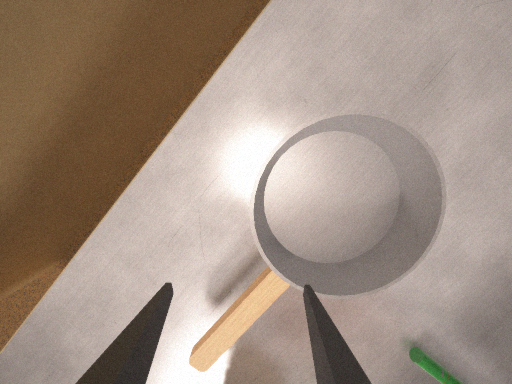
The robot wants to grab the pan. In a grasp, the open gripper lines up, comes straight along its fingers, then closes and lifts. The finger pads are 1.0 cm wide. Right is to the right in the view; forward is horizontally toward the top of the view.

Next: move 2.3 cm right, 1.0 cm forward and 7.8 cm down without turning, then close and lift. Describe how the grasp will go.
It swings in the fingers, since they grip too far from its center of mass.

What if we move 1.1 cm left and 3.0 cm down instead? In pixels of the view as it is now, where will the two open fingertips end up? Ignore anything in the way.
(172, 262) and (279, 263)

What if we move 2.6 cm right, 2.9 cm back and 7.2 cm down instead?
(232, 268) and (315, 269)

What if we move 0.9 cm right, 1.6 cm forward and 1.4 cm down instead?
(192, 251) and (313, 253)

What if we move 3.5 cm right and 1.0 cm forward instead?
(232, 272) and (365, 274)

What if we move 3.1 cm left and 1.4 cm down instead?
(132, 273) and (251, 275)

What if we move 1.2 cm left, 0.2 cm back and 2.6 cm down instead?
(168, 267) and (278, 269)

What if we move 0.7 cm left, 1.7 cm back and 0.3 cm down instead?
(165, 308) and (290, 310)
